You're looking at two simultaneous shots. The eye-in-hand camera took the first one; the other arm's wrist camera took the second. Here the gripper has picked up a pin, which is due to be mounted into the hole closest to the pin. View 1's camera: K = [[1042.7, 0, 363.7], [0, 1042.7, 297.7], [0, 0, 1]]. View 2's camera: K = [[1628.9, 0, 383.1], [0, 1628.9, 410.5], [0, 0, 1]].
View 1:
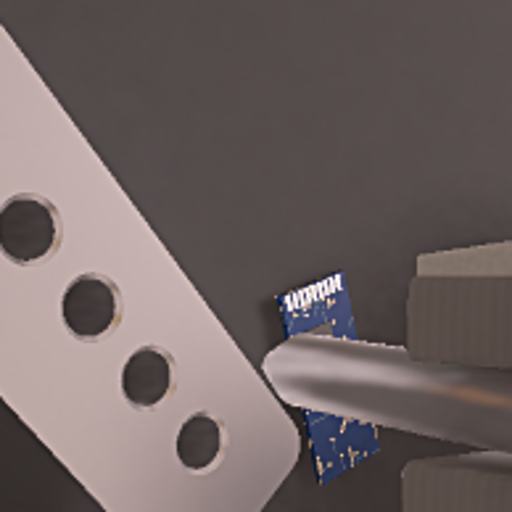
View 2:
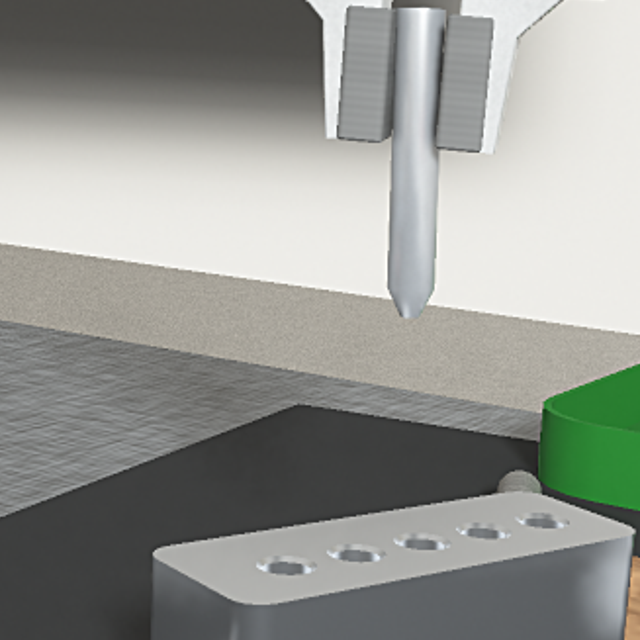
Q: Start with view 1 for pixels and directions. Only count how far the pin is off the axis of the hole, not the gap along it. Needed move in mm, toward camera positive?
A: 0.8 mm
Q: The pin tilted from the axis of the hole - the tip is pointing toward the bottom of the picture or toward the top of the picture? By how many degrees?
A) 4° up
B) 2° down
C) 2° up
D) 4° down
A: C
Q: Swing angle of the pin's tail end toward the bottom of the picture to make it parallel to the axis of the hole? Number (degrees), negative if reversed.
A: -2
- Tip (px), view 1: (274, 364)
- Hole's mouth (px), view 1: (92, 307)
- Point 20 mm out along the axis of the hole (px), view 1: (169, 314)
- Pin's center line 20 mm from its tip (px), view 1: (389, 386)
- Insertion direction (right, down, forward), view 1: [-0.71, -0.04, 0.70]
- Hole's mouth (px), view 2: (422, 541)
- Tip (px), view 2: (409, 316)
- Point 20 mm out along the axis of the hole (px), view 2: (429, 437)
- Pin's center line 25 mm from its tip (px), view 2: (414, 177)
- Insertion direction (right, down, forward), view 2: [-0.06, 0.97, 0.22]
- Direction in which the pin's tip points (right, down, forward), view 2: [-0.03, 0.98, 0.19]
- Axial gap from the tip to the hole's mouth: 42.0 mm
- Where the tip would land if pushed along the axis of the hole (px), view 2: (395, 539)
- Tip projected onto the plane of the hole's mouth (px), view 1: (93, 341)
